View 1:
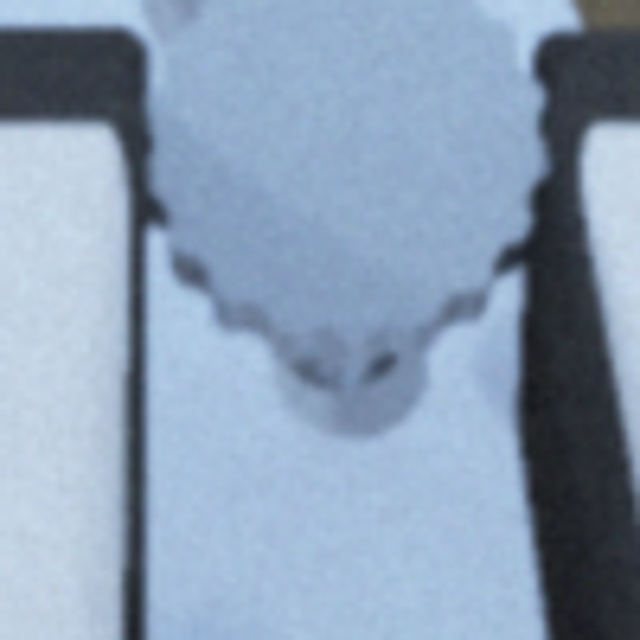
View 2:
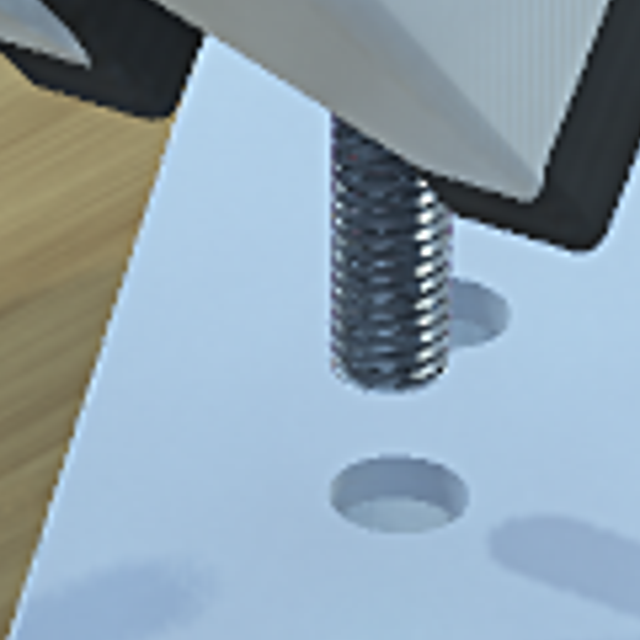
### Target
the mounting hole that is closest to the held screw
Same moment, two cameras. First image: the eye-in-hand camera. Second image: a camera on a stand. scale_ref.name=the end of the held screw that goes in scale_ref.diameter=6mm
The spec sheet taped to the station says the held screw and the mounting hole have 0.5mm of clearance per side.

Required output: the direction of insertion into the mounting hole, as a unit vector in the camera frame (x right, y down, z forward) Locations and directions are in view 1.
[-0.01, 0.41, 0.91]
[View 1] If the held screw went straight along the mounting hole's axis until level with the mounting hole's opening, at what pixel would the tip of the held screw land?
[335, 359]
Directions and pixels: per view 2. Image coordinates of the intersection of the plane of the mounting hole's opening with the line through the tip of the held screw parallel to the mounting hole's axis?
[386, 490]
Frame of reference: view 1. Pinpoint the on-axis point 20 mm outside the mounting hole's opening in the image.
[366, 252]
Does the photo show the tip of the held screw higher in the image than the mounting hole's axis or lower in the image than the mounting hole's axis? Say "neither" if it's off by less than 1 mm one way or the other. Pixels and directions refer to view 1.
neither
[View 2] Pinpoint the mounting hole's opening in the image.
[399, 494]
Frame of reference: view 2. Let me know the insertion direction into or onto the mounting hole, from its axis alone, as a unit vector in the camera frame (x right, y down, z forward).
[-0.05, 0.78, 0.62]
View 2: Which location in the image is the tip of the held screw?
[390, 365]
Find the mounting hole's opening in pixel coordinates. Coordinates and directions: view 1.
[351, 359]
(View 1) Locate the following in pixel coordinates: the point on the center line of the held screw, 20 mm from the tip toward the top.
[342, 207]
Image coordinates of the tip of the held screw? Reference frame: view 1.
[339, 322]
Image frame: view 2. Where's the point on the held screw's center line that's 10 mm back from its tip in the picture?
[391, 185]
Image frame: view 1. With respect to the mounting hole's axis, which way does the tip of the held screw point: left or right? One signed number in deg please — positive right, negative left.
1
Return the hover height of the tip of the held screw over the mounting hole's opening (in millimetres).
7.3
